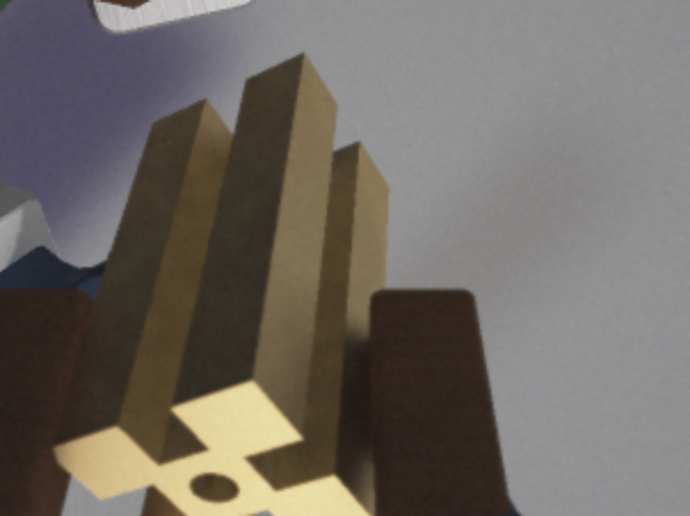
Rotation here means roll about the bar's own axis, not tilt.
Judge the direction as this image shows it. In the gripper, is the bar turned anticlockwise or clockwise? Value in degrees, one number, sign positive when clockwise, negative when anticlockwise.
-29.0

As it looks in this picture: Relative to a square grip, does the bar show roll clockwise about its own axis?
No

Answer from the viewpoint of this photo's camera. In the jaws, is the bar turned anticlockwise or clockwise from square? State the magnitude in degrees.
Anticlockwise, 29.0°

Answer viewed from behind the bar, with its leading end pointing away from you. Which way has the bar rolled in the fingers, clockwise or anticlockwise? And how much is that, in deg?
Anticlockwise, 29.0°

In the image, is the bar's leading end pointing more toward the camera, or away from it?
Away
